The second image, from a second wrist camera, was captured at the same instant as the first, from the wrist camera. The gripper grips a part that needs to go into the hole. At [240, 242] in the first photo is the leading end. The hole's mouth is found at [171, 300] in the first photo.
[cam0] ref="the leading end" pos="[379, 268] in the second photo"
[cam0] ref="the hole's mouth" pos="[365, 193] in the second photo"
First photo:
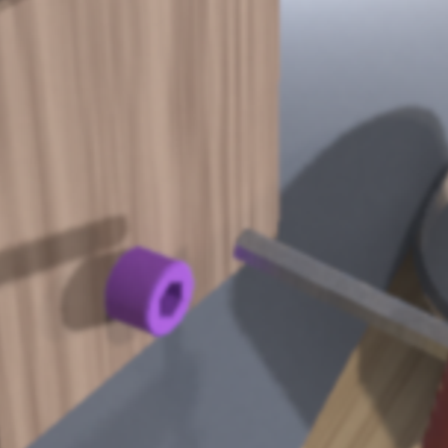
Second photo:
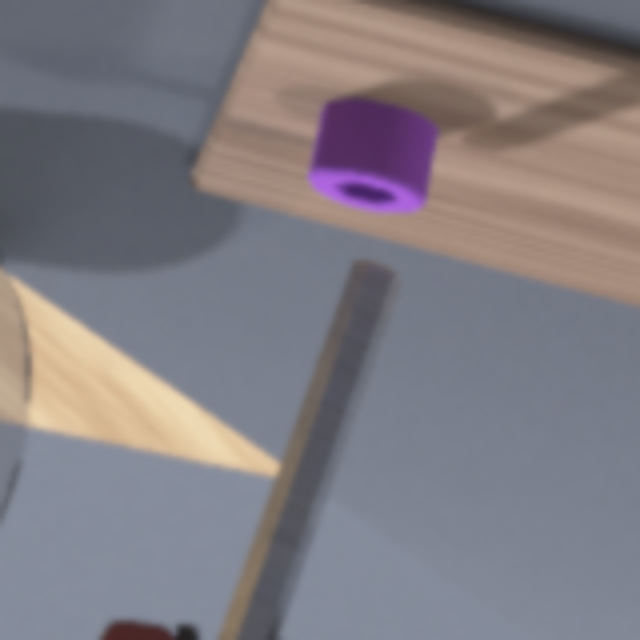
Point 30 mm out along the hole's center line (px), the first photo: [373, 379]
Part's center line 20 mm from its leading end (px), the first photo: [372, 306]
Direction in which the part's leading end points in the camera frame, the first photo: [-0.88, -0.43, 0.19]
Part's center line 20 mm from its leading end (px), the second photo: [303, 483]
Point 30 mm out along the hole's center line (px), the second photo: [299, 550]
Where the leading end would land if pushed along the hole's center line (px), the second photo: [384, 236]
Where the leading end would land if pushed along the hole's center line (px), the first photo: [221, 235]
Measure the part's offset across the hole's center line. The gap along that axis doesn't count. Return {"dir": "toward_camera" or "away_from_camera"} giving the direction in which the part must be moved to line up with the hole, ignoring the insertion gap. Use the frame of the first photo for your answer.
{"dir": "toward_camera"}
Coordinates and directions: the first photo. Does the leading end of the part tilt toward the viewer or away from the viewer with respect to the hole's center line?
Toward
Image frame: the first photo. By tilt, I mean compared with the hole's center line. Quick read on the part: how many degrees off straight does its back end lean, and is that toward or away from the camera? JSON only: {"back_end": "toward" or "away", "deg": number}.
{"back_end": "away", "deg": 8}
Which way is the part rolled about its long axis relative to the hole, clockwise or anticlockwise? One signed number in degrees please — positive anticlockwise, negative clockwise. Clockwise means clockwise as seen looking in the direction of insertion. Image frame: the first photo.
-1
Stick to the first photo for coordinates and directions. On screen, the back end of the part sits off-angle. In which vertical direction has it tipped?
Down
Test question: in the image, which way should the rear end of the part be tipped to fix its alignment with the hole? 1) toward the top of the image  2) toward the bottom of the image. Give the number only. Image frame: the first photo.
1
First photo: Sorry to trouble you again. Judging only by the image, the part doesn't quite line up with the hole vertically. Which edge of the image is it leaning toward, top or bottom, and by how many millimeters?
Top, 10 mm
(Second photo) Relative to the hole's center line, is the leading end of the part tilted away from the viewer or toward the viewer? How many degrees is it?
Toward, 1 deg
